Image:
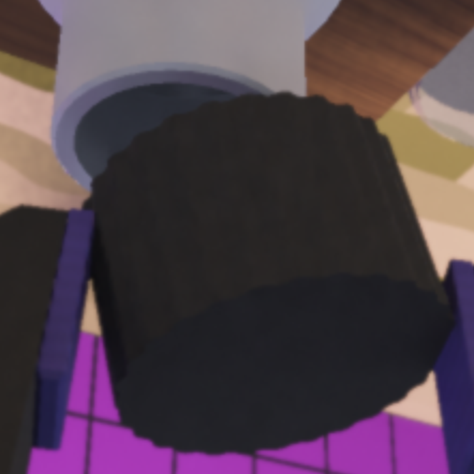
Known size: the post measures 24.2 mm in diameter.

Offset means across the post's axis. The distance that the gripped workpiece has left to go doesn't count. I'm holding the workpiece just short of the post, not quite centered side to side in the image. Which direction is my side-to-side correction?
Leftward.
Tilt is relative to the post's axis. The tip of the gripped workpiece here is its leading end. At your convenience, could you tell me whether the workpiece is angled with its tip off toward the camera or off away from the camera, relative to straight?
Away
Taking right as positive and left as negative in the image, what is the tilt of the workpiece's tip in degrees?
-13°
